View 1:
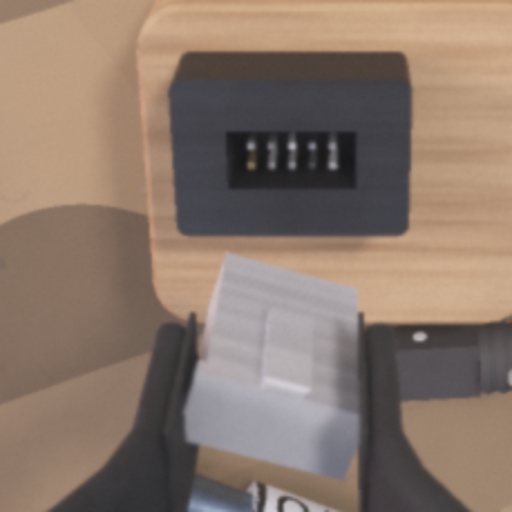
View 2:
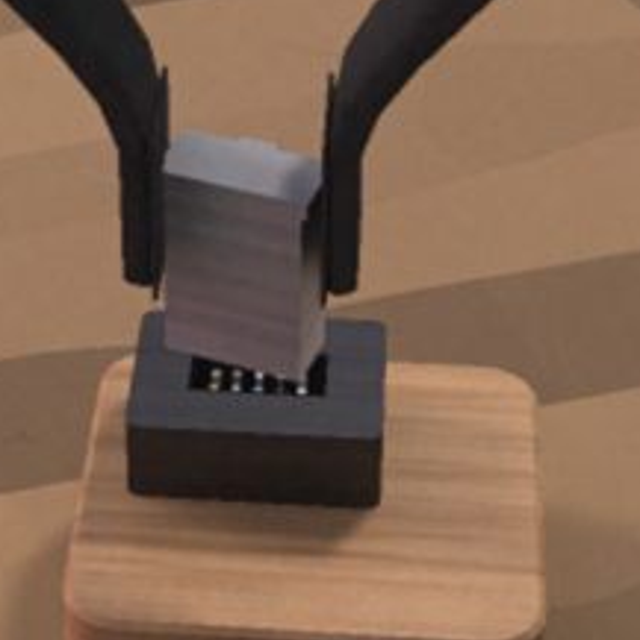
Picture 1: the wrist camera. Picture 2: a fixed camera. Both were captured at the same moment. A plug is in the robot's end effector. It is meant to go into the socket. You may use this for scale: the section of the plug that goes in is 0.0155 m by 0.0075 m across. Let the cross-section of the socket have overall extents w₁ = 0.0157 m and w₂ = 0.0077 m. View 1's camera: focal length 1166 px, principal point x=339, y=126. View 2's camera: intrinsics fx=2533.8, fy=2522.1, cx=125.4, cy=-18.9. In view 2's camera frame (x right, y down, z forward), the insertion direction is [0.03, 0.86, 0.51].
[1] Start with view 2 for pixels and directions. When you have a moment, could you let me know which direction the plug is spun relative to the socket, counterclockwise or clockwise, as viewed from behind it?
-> Clockwise

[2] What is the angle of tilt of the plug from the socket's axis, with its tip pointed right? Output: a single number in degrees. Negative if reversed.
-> 0

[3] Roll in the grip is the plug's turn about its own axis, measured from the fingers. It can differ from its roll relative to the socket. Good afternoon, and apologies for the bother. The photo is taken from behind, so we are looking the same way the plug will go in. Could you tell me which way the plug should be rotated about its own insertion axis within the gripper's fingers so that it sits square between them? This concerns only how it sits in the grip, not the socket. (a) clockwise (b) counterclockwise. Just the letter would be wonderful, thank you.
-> b

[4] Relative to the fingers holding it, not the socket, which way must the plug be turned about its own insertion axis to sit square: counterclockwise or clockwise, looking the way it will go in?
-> Counterclockwise

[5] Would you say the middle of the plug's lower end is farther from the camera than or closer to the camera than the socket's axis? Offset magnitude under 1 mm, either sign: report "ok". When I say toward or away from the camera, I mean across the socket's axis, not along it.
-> Closer
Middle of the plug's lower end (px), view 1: x=283, y=296
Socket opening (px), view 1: x=291, y=160
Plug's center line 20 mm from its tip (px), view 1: x=274, y=403
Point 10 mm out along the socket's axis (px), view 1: x=288, y=198
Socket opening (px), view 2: x=258, y=371
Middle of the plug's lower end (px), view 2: x=245, y=345
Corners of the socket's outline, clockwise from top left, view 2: x=193, y=347, x=328, y=353, x=325, y=397, x=187, y=390
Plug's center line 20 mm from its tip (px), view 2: x=244, y=196
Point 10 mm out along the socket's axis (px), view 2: x=258, y=303
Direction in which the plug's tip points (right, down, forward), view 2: [0.03, 0.86, 0.51]
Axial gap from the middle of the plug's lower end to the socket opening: 12.9 mm
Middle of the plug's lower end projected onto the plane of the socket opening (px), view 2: x=245, y=436
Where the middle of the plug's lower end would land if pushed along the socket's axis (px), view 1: x=287, y=242
